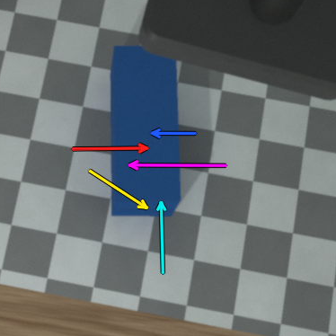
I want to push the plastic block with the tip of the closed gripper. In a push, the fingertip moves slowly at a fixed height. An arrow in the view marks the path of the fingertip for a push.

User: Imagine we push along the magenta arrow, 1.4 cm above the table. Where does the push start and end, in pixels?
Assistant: From (225, 165) to (129, 165)

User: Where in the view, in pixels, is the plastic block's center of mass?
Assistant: (143, 132)

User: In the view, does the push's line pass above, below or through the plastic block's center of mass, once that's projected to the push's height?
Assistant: Below it

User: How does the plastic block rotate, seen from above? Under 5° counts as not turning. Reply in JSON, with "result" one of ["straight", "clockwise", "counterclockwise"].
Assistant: {"result": "clockwise"}
